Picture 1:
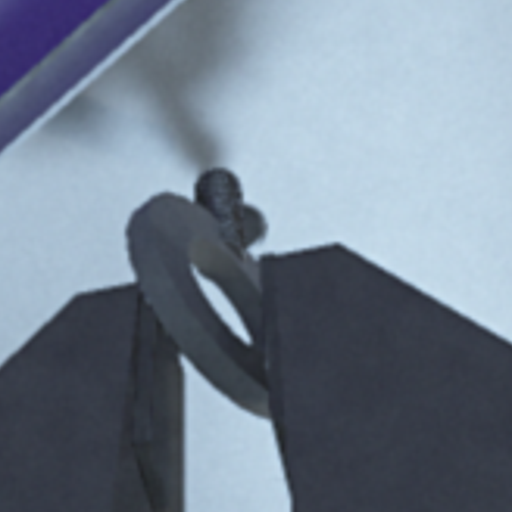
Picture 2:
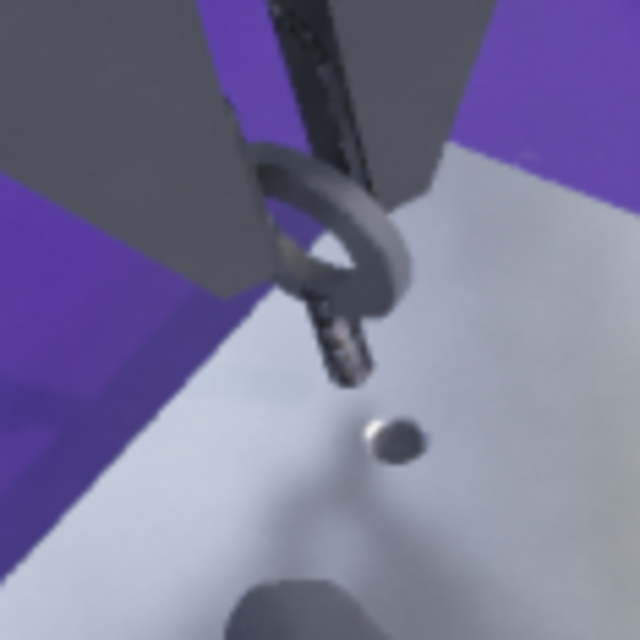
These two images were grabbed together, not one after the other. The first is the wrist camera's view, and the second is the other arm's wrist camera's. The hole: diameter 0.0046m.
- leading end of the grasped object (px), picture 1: (218, 188)
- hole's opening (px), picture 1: (236, 230)
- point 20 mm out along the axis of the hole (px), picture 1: (283, 357)
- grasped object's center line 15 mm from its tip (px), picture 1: (221, 285)
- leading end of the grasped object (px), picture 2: (351, 370)
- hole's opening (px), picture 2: (397, 440)
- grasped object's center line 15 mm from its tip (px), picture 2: (314, 254)
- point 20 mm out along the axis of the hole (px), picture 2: (383, 270)
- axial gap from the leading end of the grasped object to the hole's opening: 3.2 mm
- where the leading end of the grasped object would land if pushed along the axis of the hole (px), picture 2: (353, 396)
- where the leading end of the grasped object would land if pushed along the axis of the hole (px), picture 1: (211, 171)
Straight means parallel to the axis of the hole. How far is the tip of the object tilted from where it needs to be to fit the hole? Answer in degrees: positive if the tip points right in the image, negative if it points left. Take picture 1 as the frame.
+8°
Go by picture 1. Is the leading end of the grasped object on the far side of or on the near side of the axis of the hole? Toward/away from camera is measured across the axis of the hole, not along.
near side
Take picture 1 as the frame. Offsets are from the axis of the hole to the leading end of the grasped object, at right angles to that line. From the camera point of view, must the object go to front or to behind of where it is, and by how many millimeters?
To behind, 6.0 mm
